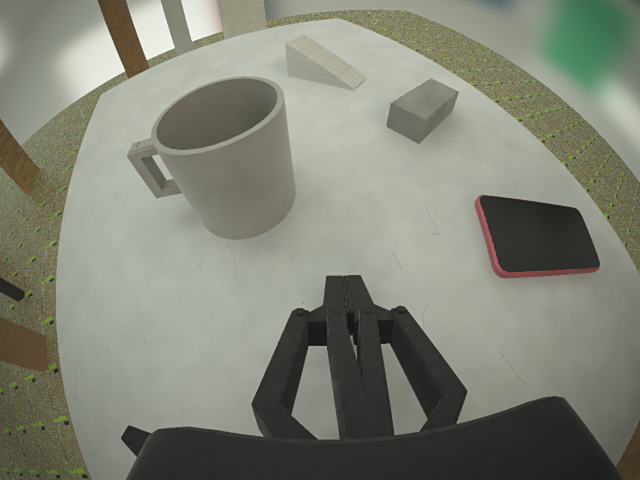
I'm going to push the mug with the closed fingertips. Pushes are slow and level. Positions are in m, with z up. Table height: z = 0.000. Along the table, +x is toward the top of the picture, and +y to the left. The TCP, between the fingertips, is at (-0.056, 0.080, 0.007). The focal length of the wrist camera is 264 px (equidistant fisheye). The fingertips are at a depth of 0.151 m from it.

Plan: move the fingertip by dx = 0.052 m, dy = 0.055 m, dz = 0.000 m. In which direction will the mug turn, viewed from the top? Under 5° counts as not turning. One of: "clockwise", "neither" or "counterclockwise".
neither

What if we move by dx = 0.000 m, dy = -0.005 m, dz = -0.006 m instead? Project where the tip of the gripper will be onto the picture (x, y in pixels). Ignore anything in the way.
(351, 288)

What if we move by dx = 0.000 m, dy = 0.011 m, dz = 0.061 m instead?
(323, 230)
